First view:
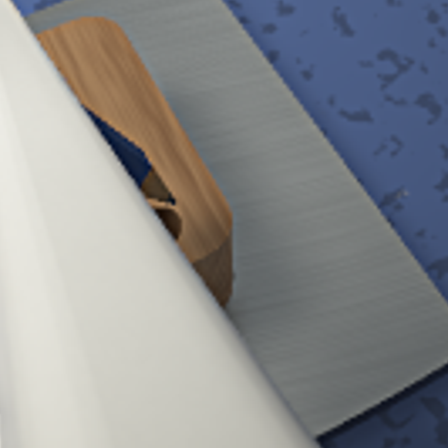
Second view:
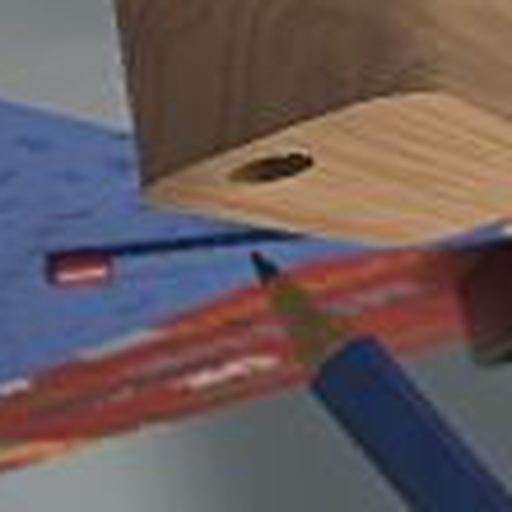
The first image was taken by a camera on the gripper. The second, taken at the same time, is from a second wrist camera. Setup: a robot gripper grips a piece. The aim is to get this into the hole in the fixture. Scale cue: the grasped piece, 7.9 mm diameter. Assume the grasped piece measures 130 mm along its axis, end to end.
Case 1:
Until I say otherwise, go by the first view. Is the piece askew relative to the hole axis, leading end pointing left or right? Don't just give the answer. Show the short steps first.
Leading end at (174, 202)
10 mm back along its center line: (142, 180)
If it were straight, that would be at (171, 170)
The difference has a component of 29.3 px left
At about 6.36 px/mm, that's 29.3 / 6.36 = 4.6 mm
Its rear end leans asin(4.6 / 10) = 27° that way, so its leading end points right
Answer: right

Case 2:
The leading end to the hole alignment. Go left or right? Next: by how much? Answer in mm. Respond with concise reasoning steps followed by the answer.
Leading end at (174, 202), hole at (157, 227)
Gap along the axis ≈ 7.5 mm
Pushed straight in, it lands at (177, 224)
Its miss has a component of 20.0 px right
Scale that way ≈ 5.89 px/mm
Offset = 20.0 / 5.89 = 3.4 mm
Answer: 3.4 mm left
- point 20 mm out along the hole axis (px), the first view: (148, 165)
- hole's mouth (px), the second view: (270, 169)
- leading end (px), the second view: (251, 252)
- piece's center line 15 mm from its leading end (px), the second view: (349, 371)
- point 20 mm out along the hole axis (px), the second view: (312, 372)
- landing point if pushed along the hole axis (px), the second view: (237, 178)
